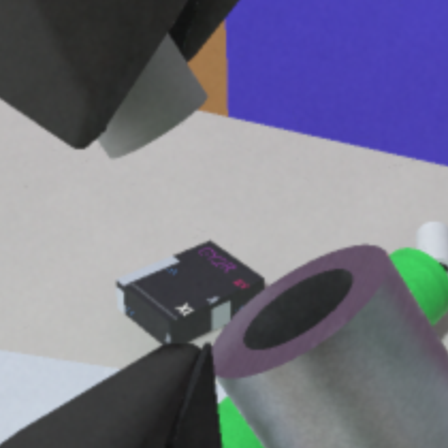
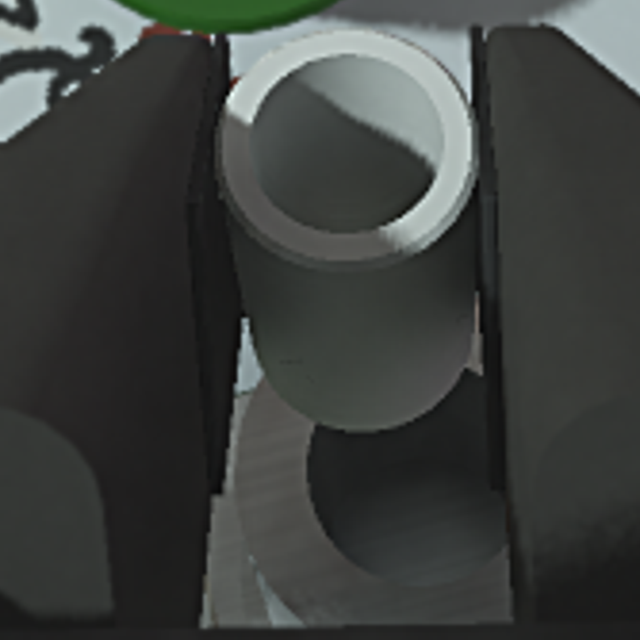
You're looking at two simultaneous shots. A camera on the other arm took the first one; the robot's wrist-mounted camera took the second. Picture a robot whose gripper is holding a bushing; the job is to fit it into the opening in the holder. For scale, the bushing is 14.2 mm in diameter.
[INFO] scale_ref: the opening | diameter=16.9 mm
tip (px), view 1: (158,126)
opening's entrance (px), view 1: (298,308)
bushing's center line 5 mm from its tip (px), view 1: (136,92)
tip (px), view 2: (362,318)
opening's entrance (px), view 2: (418,466)
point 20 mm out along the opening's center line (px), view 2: (412,374)
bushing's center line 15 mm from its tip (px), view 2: (353,218)
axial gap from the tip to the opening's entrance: 30.9 mm
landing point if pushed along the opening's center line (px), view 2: (380,469)
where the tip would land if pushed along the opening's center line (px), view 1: (288,321)
